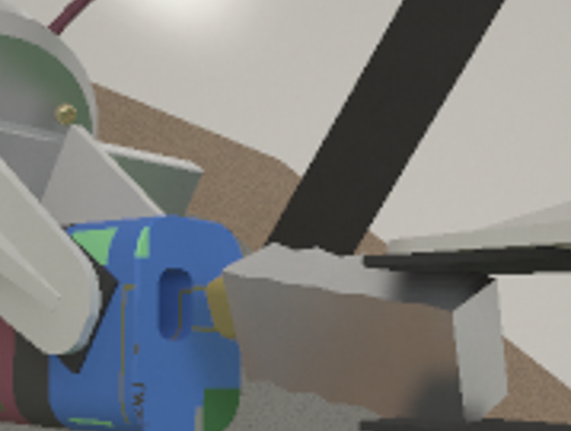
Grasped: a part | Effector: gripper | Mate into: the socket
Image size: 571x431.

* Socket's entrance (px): x=175, y=304
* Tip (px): x=221, y=303
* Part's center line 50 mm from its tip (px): x=461, y=351
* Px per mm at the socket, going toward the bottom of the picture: 5.6
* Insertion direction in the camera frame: [-0.82, -0.01, 0.58]
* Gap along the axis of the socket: 9 mm
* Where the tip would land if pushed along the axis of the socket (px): x=184, y=304
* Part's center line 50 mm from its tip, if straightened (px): x=470, y=301

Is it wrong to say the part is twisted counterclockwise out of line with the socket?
No

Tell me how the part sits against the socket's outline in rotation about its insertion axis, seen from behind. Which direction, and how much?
Counterclockwise, 26.4 degrees

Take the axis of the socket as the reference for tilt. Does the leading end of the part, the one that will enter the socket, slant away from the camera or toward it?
away

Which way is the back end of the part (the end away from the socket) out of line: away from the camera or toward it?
Toward it

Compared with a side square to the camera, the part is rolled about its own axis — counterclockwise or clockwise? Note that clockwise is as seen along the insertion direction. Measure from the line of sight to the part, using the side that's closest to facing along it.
Counterclockwise

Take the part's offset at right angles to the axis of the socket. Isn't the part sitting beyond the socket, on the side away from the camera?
Yes

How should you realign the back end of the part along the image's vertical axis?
Tilt it up

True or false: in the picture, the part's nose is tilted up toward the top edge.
True

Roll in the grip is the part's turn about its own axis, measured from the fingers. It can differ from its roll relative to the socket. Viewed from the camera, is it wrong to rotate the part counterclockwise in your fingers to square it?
Yes

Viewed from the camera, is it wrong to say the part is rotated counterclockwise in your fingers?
No
